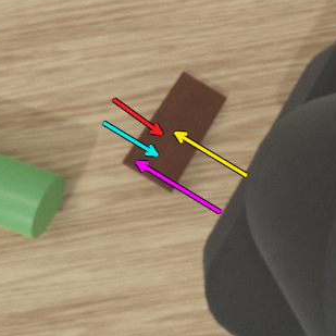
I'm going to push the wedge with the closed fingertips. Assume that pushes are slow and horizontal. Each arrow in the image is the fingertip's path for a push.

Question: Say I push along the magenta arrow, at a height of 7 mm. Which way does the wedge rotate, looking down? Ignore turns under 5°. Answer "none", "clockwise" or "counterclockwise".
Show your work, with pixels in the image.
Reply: The push goes from (219, 211) to (137, 162).
In the image, it goes mostly left.
The center of mass is at (170, 140).
The push's line passes below the center of mass.
Pushing left, below the center of mass, turns it clockwise.
Answer: clockwise
